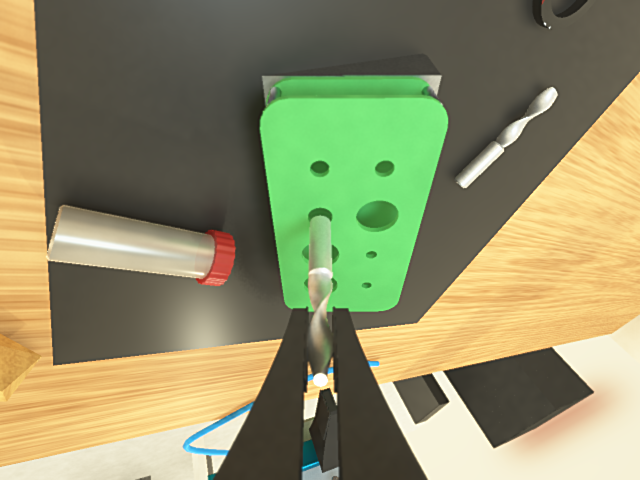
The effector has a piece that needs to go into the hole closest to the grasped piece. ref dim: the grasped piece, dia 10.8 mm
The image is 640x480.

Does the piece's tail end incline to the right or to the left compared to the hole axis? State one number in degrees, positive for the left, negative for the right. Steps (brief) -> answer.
Leading end at (320, 221)
50 mm back along its center line: (320, 303)
If it were straight, that would be at (320, 303)
The difference has a component of 0.3 px to the right
At about 2.4 px/mm, that's 0.3 / 2.4 = 0.1 mm
Its tail end leans asin(0.1 / 50) = 0° that way
=> 0
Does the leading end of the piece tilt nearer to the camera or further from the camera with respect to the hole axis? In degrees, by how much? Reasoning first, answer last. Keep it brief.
If it were straight, the piece would be seen about 43° from end-on
It's seen about 43° from end-on
Its tail end leans 43 - 43 = 0°
=> 0°
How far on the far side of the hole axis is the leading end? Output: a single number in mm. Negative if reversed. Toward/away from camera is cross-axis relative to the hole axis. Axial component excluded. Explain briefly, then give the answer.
Leading end at (320, 221), hole at (320, 217)
Gap along the axis ≈ 2.8 mm
Pushed straight in, it lands at (320, 218)
Its miss has a component of 1.2 px further from the camera
Scale that way ≈ 1.4 px/mm
Offset = 1.2 / 1.4 = 0.9 mm
=> 0.9
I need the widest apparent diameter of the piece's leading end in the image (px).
16
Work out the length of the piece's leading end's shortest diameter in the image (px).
12
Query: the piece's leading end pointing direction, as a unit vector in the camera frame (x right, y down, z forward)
[0.00, -0.69, 0.72]
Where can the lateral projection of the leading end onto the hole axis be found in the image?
(320, 220)
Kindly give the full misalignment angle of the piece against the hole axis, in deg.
0
